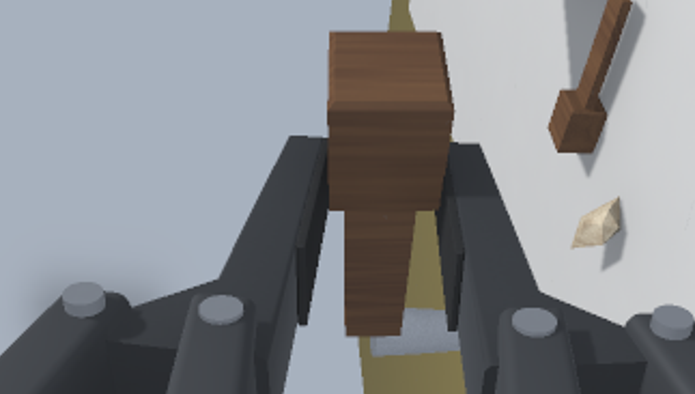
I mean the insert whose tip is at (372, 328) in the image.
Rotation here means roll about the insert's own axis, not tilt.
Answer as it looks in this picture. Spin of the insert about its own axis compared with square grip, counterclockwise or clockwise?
Counterclockwise
